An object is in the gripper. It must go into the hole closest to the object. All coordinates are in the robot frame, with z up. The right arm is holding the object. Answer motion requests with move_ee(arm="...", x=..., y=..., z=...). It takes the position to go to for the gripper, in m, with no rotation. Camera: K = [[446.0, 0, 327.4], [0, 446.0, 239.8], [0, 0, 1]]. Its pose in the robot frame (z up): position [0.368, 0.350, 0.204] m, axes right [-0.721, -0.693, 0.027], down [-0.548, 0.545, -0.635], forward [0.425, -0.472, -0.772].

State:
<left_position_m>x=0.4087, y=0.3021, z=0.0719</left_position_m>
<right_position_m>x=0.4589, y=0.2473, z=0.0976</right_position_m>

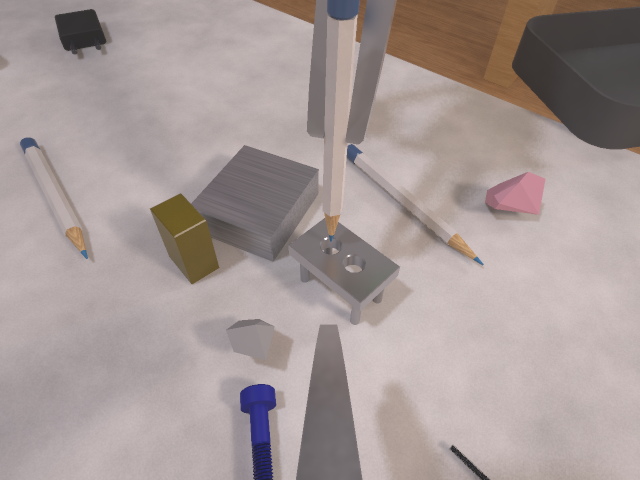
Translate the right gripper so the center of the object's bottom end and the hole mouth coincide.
move_ee(arm="right", x=0.4581, y=0.2479, z=0.0951)
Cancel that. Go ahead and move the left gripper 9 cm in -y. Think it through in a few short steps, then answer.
Now at x=0.4087, y=0.3021, z=0.0719
Move by x=0.0000, y=-0.0900, z=0.0000
x: 0.4087 + 0.0000 = 0.4087
y: 0.3021 - 0.0900 = 0.2121
z: 0.0719 + 0.0000 = 0.0719
=> move_ee(arm="left", x=0.4087, y=0.2121, z=0.0719)
